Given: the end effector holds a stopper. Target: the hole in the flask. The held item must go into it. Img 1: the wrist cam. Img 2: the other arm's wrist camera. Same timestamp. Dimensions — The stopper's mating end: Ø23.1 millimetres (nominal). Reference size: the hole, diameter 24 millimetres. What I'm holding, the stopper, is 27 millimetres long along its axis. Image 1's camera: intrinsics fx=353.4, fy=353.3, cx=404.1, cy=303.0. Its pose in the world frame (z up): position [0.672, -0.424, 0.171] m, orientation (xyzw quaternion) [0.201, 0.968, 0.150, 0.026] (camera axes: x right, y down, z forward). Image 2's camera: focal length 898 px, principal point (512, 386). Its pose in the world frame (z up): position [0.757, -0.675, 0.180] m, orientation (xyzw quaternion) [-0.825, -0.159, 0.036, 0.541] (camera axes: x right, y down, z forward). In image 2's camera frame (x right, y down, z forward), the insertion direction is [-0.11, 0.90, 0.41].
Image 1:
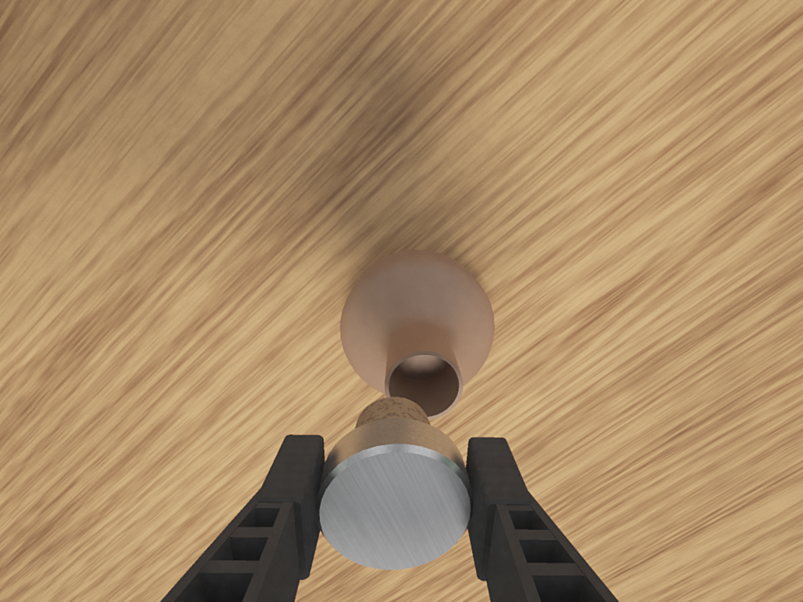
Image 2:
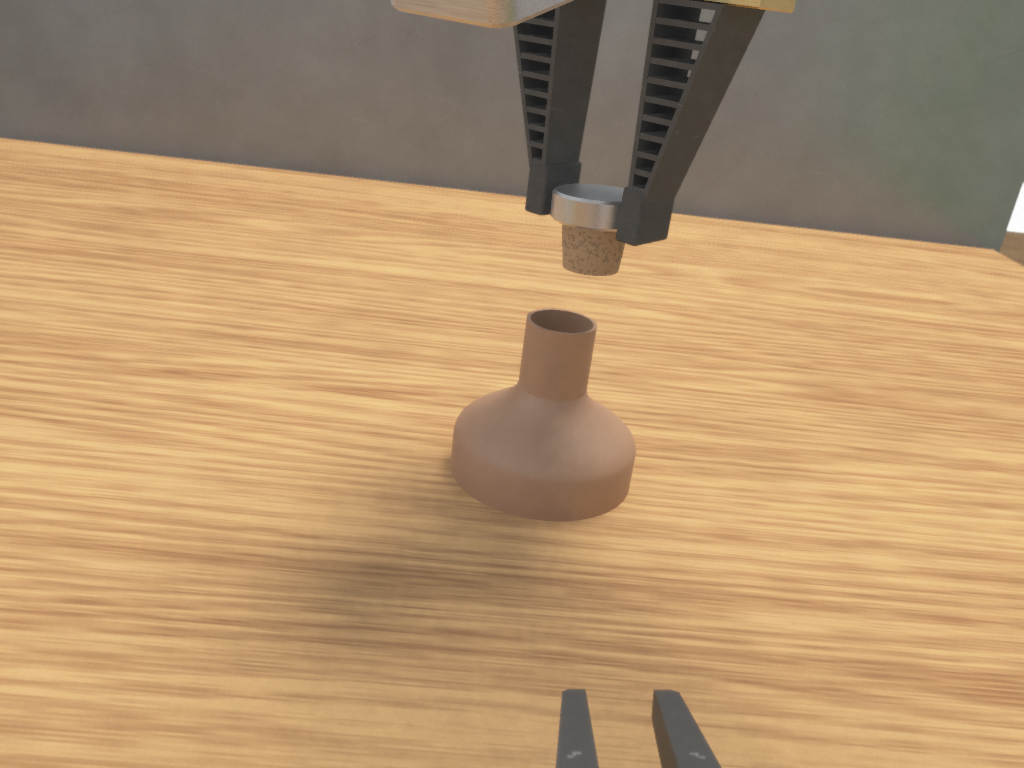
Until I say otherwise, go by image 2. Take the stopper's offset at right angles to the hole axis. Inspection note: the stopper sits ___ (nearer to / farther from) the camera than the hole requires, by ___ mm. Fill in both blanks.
Nearer to, 6.7 mm
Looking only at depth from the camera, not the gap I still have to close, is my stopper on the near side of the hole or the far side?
It's on the near side.
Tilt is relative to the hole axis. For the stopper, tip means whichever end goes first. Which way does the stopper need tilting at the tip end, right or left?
Left
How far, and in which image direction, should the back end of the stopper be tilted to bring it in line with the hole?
2° to the right
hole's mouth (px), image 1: (423, 387)
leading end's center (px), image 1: (392, 429)
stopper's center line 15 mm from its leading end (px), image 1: (394, 469)
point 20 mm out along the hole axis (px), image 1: (428, 423)
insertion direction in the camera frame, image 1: [-0.01, -0.30, 0.95]
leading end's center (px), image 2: (590, 267)
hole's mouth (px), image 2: (561, 320)
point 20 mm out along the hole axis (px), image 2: (569, 270)
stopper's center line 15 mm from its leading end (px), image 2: (595, 226)
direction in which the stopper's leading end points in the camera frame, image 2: [-0.08, 0.92, 0.39]
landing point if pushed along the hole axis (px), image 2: (580, 329)
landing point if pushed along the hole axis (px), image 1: (394, 383)
